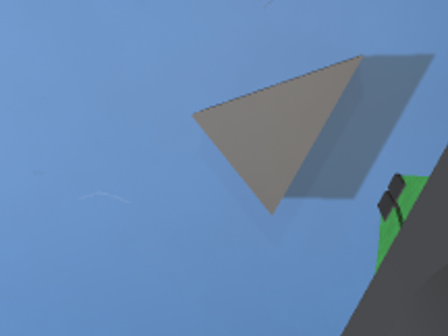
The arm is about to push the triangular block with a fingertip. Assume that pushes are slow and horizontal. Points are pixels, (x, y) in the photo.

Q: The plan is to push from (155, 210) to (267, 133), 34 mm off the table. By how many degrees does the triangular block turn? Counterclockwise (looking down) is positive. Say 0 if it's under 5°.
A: 0
